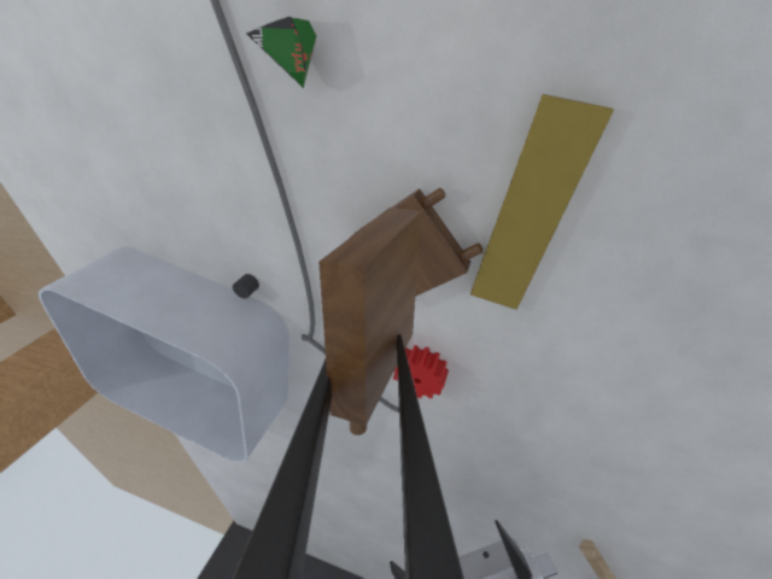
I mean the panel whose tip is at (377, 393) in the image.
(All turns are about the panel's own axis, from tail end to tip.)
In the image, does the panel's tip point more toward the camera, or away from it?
away

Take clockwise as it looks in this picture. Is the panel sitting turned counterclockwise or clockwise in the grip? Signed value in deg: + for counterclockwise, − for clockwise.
-19.8
